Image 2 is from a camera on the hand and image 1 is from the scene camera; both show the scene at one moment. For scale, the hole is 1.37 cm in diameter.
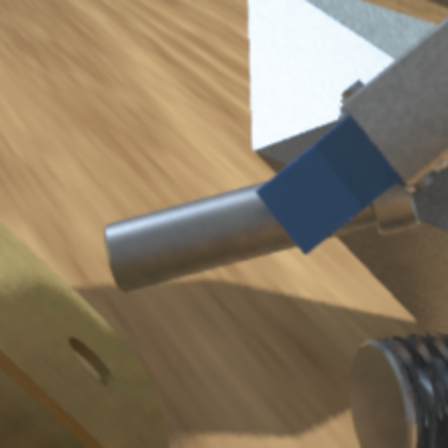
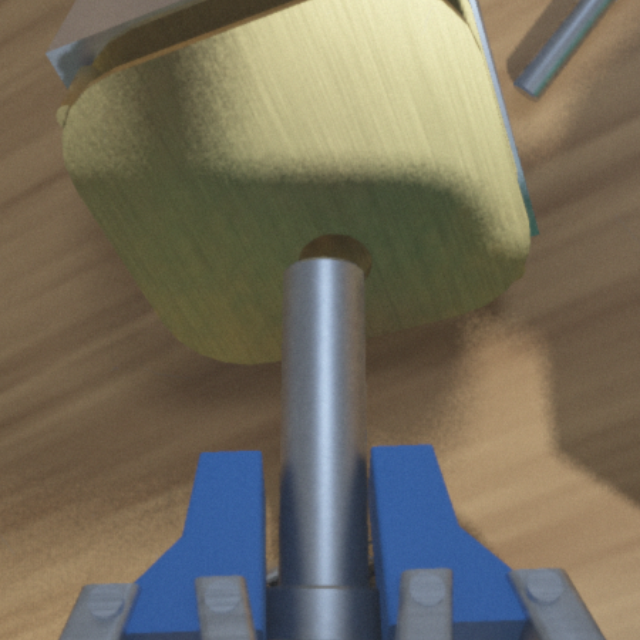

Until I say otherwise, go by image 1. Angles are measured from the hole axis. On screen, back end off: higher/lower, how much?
Lower, 29°
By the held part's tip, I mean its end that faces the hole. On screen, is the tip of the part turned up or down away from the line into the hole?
up
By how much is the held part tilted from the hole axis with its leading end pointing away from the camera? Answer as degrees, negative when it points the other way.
0
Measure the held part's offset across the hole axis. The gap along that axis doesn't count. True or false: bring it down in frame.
True
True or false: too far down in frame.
False
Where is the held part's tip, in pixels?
[112, 258]
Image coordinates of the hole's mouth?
[93, 363]
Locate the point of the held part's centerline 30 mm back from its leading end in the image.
[263, 218]
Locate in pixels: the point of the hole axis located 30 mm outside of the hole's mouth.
[204, 254]
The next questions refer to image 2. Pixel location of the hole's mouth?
[335, 263]
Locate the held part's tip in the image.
[323, 271]
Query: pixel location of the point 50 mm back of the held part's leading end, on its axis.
[323, 587]
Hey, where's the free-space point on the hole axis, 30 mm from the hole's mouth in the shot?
[330, 378]
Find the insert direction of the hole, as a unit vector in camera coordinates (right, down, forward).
[0.06, -0.67, 0.74]
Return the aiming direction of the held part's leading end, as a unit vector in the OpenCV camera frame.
[0.01, -0.94, 0.33]
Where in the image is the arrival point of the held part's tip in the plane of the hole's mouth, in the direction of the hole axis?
[326, 212]
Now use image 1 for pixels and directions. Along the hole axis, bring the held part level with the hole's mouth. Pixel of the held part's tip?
[51, 319]
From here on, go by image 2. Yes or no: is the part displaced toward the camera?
Yes
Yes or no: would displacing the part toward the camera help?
No
